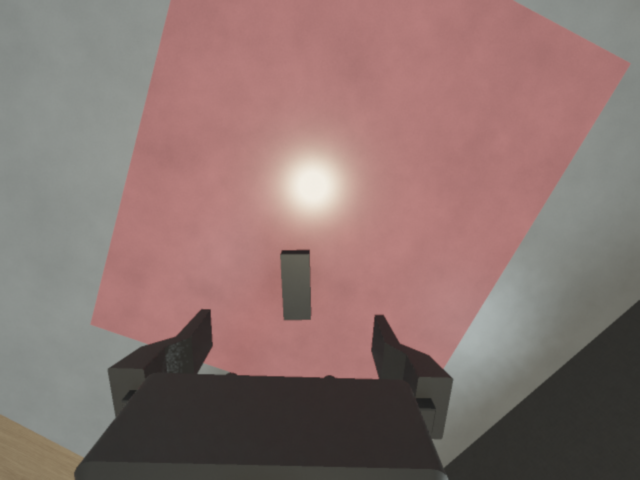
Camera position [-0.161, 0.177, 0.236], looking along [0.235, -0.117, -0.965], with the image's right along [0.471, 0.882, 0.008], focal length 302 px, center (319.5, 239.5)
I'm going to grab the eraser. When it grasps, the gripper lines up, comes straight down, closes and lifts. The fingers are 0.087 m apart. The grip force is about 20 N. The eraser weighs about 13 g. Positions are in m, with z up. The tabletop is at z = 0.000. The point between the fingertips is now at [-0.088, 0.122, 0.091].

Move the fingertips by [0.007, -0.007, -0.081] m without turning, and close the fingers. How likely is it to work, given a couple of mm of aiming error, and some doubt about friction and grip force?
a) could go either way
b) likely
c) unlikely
b
